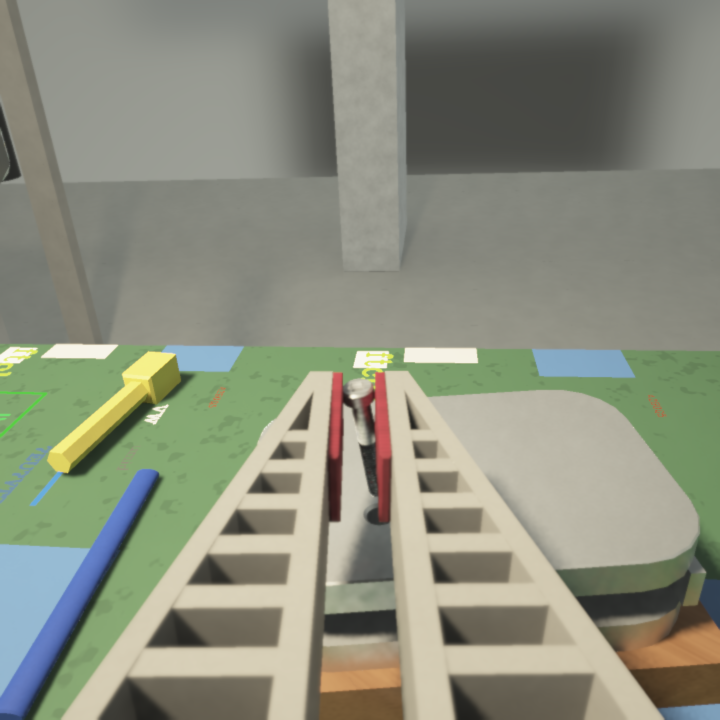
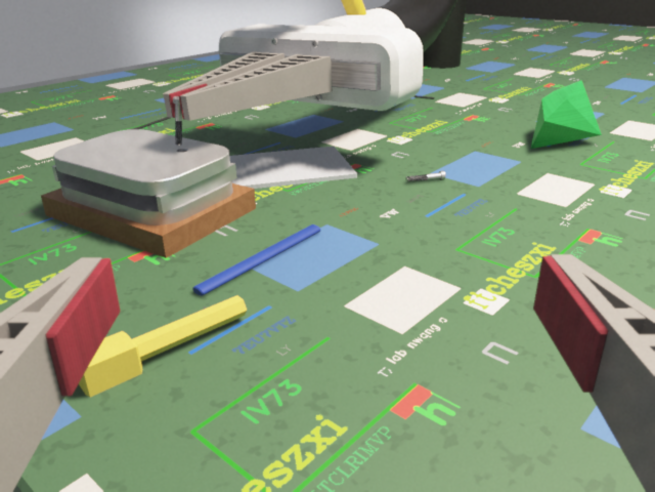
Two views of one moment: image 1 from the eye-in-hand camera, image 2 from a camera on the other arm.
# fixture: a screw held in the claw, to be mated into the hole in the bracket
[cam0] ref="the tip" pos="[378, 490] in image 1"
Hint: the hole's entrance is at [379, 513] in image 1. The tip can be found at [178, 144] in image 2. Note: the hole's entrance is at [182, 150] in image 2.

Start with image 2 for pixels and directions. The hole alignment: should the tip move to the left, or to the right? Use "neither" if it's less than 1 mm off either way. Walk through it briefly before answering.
Tip at [178, 144], hole at [182, 150]
Gap along the axis ≈ 4.2 mm
Pushed straight in, it lands at [179, 151]
Its miss has a component of 3.1 px to the left
Scale that way ≈ 1.81 px/mm
Offset = 3.1 / 1.81 = 1.7 mm
Answer: Right
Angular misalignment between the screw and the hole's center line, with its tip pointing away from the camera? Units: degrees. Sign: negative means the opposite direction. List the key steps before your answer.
If it were straight, the screw would be seen about 73° from end-on
It's seen about 70° from end-on
Its tail end leans 73 - 70 = 3° nearer to the camera, so its tip points further from the camera
Answer: +3
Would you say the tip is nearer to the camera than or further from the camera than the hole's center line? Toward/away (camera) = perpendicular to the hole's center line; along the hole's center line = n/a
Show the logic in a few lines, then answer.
Image 2: tip at [178, 144], hole at [182, 150]
Image 1: tip at [378, 490], hole at [379, 513]
Let g be the gap along the axis, d the offset away from image 2's camera, and s the offset to the right in image 2
s ≈ -1.7 mm
In image 2 it looks 3.5 mm out along the axis: 0.95 g + 0.3 d = 3.5
In image 1 it looks -0.1 mm across the axis (right is positive): 0.77 d - 0.63 s = -0.1
Solving: g = 4.2 mm, d = -1.5 mm
Answer: Nearer
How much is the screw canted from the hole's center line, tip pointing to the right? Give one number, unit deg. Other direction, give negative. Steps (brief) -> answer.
Tip at [178, 144]
20 mm back along its center line: [178, 109]
If it were straight, that would be at [173, 108]
The difference has a component of 5.0 px to the right
At about 1.88 px/mm, that's 5.0 / 1.88 = 2.7 mm
Its tail end leans asin(2.7 / 20) = 8° that way, so its tip points to the left
Answer: -8
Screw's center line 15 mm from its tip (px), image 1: [366, 434]
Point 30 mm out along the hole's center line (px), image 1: [375, 388]
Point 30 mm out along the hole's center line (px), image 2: [175, 97]
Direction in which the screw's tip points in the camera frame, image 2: [-0.13, 0.87, 0.47]
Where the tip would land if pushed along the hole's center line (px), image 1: [378, 506]
